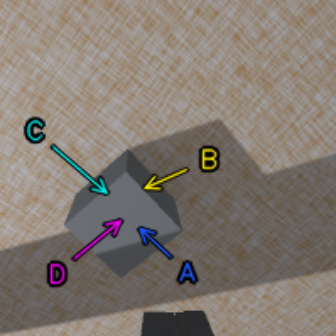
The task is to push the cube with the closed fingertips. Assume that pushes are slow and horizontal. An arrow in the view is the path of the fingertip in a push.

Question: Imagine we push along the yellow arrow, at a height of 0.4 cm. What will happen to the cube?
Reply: It slides along with almost no turn.
